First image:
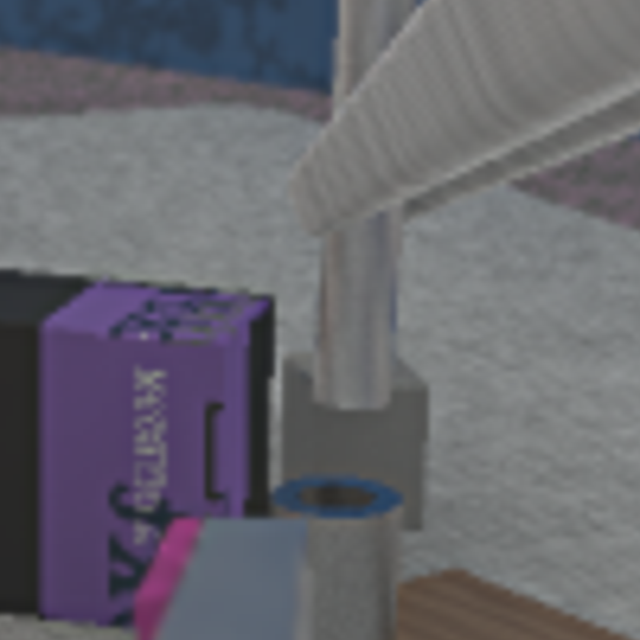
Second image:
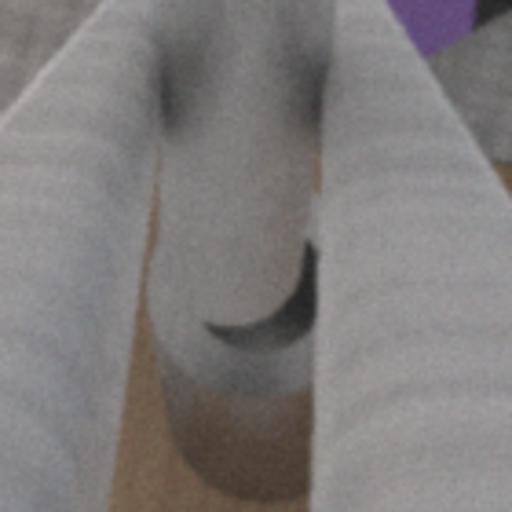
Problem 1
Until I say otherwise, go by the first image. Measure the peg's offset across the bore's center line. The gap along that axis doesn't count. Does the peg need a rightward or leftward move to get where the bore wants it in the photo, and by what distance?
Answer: Leftward, 1.2 mm
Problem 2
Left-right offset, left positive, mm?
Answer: -1.2 mm
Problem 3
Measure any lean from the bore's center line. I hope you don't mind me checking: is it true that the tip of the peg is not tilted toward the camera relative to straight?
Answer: No
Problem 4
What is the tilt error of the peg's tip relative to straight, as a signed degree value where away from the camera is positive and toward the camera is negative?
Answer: -3°
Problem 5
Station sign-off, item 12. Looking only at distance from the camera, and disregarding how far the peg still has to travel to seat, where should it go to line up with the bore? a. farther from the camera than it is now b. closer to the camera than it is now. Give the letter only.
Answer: a
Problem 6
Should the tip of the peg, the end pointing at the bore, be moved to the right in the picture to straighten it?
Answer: Yes
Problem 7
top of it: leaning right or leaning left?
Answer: right
